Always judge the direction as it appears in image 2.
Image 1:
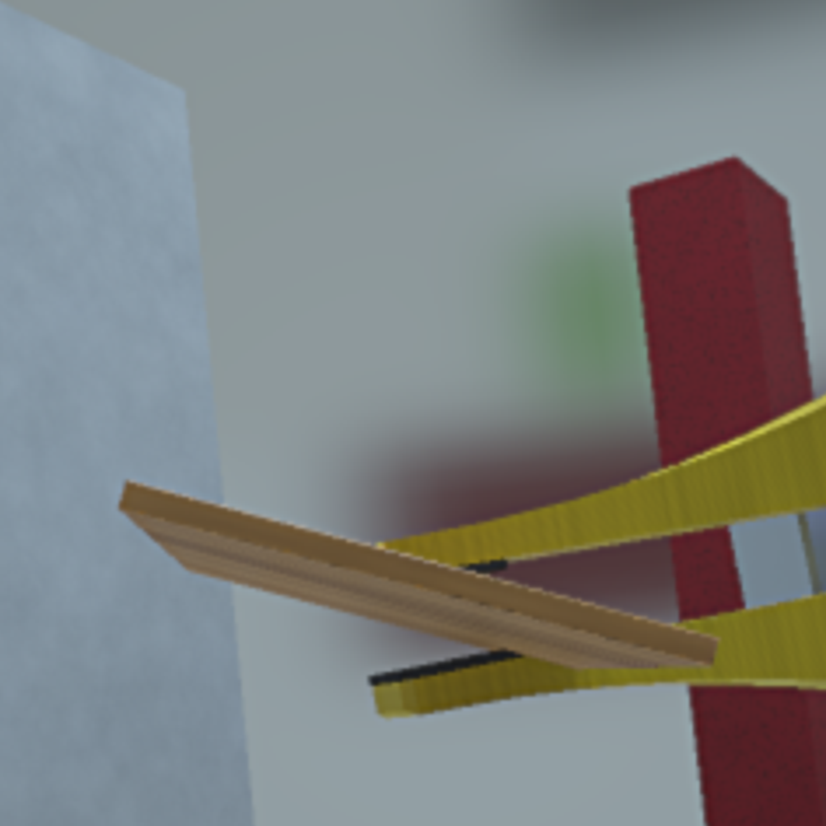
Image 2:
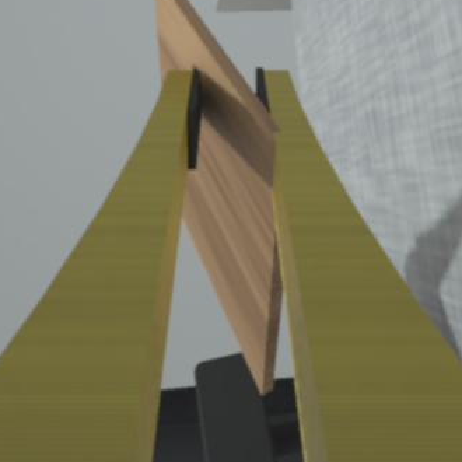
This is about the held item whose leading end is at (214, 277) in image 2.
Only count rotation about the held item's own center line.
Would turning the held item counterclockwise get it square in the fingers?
no
